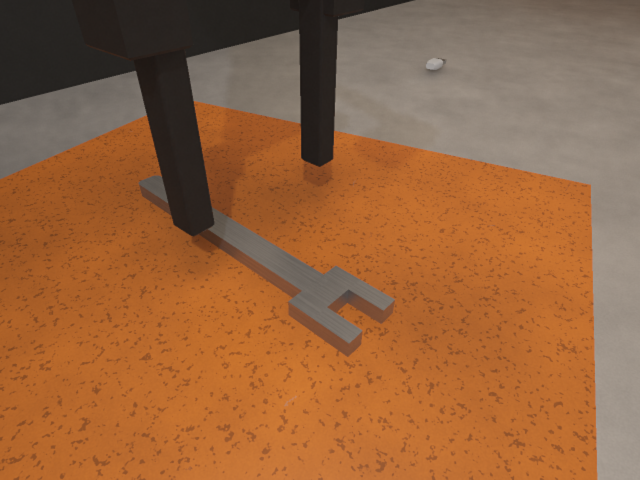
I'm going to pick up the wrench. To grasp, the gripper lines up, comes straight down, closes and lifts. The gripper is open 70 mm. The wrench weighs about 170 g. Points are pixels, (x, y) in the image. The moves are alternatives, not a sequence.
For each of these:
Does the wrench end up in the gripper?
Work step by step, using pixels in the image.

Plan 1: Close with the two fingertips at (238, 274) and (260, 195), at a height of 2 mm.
Way in: clear.
The fingers overlap it by 6 mm from their tips.
Width at the pads: 25 mm
Once gripped, the pads press on it head-on.
Weight: about 170 g
Center of mass: (247, 247), 2 mm horizontally from the middle of where it's gripped
The pads can hold that.
Answer: Yes

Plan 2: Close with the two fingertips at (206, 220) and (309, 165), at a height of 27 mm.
Way in: clear.
Between the pads: nothing. They close 18 mm short of it.
Answer: No
